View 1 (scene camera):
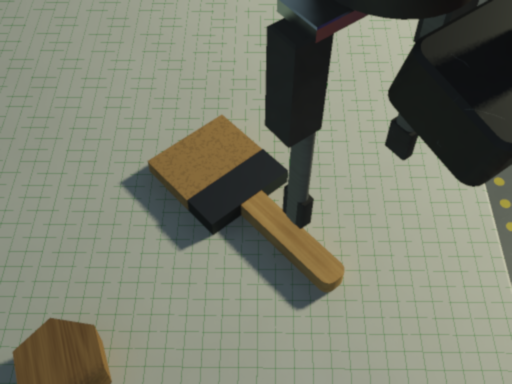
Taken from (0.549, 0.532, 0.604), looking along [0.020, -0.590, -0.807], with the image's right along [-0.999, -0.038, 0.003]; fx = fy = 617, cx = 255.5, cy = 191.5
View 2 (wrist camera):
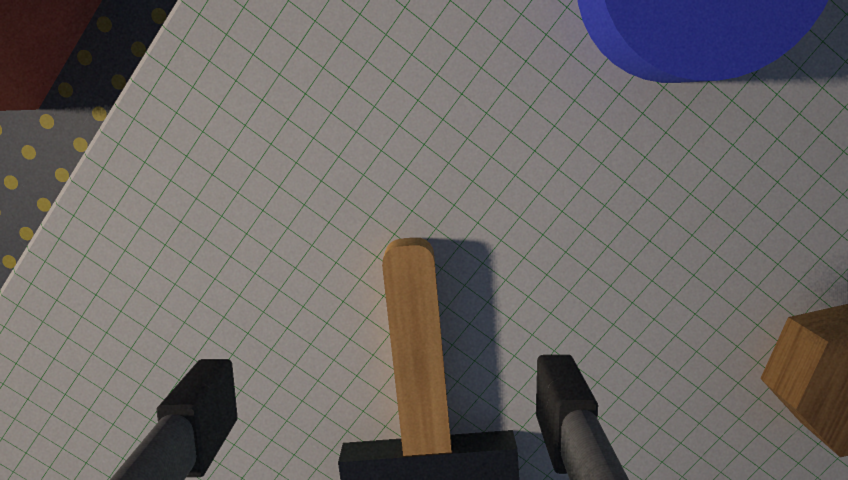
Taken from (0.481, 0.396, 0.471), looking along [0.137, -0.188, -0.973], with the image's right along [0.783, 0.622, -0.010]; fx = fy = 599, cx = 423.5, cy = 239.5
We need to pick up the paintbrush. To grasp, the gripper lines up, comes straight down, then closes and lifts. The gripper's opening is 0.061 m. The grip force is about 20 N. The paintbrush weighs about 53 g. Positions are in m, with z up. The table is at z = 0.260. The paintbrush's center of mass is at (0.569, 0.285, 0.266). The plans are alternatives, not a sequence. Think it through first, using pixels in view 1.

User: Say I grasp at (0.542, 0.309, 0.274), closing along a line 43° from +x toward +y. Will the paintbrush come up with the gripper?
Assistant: Open fingertips: (243, 241) and (314, 190)
Their height above the table: 0.014 m
Way in: clear.
Between the pads: nothing. They close 0.002 m short of it.
Answer: No.

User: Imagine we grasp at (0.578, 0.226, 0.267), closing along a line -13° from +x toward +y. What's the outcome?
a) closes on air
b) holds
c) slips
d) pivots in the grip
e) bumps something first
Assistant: Open fingertips: (192, 117) and (271, 134)
Their height above the table: 0.007 m
Way in: clear.
The fingers overlap it by 0.005 m from their tips.
They meet a corner or a slope.
That's too steep for friction to hold.
Answer: c

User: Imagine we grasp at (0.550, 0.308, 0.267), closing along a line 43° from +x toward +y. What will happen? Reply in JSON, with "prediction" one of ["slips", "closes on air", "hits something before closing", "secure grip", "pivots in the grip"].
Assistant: Open fingertips: (230, 245) and (300, 195)
Their height above the table: 0.007 m
Way in: clear.
The fingers overlap it by 0.005 m from their tips.
Width at the pads: 0.017 m
Once gripped, the pads press on it head-on.
Weight: about 53 g
Center of mass: (239, 191), 0.029 m horizontally from the middle of where it's gripped
The pads can hold that.
Answer: {"prediction": "secure grip"}

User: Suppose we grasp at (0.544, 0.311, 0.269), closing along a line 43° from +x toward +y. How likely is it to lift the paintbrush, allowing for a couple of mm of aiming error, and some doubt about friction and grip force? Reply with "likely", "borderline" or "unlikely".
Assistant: Open fingertips: (239, 248) and (309, 198)
Their height above the table: 0.009 m
Way in: clear.
The fingers overlap it by 0.003 m from their tips.
Width at the pads: 0.017 m
Once gripped, the pads press on it head-on.
Weight: about 53 g
Center of mass: (239, 191), 0.036 m horizontally from the middle of where it's gripped
The pads can hold that.
Answer: likely
